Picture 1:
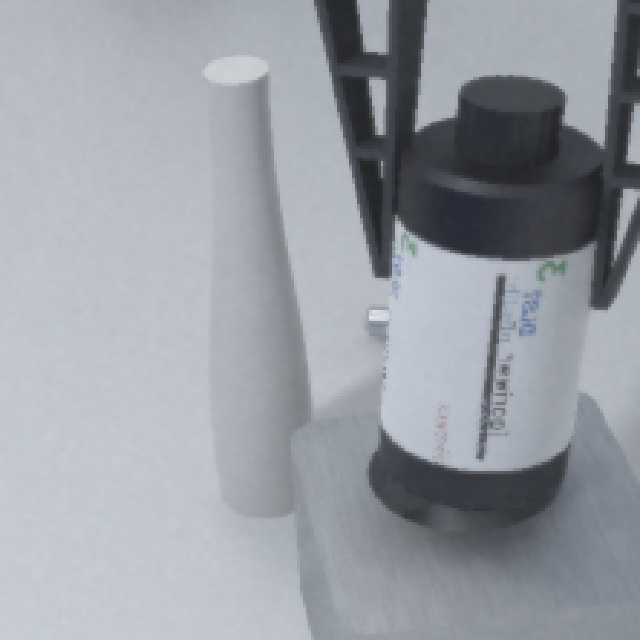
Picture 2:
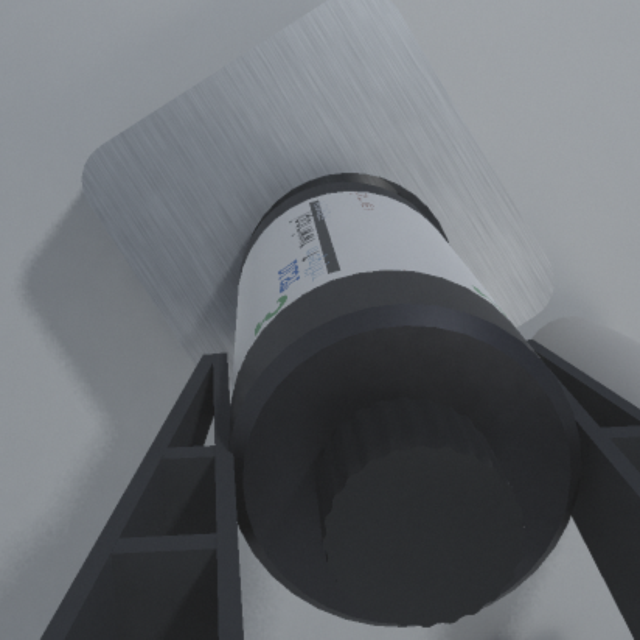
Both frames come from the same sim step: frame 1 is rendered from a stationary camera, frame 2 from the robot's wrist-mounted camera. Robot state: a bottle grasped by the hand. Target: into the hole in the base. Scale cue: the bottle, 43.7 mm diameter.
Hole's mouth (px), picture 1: (464, 471)
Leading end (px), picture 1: (470, 463)
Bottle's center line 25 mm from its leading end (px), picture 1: (481, 370)
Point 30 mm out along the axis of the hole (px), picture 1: (465, 365)
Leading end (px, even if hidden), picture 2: (343, 282)
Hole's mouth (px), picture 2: (348, 279)
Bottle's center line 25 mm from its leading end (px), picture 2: (356, 324)
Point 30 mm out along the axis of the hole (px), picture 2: (374, 312)
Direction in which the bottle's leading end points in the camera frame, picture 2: [0.03, -0.20, 0.98]
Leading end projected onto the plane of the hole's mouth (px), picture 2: (341, 280)
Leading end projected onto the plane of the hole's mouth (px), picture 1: (470, 472)

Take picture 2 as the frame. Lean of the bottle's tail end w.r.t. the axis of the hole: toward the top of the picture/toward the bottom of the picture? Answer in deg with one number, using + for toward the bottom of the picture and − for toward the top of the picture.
+6

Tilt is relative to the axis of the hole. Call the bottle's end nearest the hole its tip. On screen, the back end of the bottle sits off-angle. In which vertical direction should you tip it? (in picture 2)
Up

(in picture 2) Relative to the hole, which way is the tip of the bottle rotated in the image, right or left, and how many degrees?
Right, 3 degrees
